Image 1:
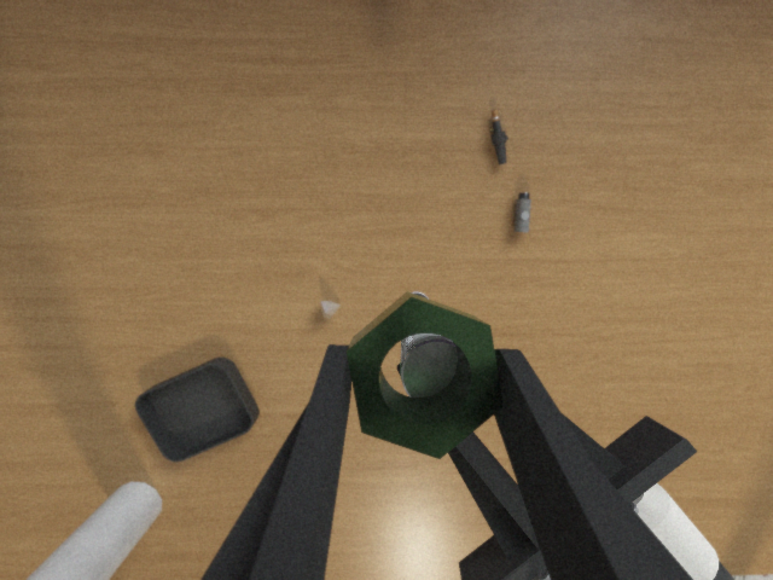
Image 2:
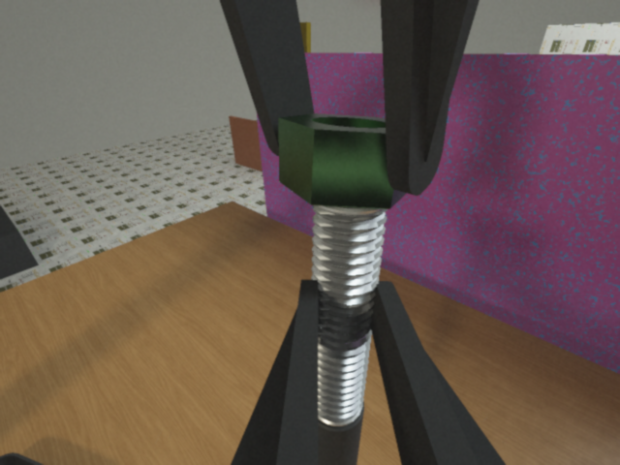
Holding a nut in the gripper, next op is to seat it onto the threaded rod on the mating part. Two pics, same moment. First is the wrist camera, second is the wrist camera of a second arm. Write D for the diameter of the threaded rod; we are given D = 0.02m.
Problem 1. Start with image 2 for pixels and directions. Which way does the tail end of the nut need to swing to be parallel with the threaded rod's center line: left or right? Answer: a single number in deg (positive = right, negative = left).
-2

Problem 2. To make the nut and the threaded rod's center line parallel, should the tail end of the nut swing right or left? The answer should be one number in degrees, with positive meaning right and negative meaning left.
-2

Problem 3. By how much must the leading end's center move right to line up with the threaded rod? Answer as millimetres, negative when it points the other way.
+2

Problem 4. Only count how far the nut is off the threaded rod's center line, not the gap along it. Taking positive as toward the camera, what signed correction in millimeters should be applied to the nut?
+6 mm

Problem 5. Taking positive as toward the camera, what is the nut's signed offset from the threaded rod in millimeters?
-6 mm

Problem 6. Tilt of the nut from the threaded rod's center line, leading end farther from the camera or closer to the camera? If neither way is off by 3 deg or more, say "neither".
neither

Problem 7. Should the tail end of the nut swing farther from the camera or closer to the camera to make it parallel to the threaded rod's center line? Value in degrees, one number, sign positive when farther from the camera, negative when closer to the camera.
+1
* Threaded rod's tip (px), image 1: (437, 375)
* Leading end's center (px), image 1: (419, 359)
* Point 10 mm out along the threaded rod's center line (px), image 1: (440, 387)
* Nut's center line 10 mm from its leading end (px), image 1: (422, 370)
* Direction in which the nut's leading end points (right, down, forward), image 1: [-0.03, -0.06, 1.00]
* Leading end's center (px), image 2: (345, 186)
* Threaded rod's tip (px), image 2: (350, 196)
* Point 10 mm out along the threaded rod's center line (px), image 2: (353, 157)
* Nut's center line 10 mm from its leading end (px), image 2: (348, 149)
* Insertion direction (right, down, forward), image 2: [-0.03, 0.91, 0.42]
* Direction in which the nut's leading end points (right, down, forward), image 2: [-0.06, 0.89, 0.45]
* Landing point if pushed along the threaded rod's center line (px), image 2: (345, 189)
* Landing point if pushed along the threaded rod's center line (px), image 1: (419, 359)

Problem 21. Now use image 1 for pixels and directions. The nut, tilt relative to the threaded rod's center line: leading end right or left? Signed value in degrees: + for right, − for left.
-2

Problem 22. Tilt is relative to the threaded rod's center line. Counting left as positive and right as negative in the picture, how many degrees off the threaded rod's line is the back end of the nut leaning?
-2°
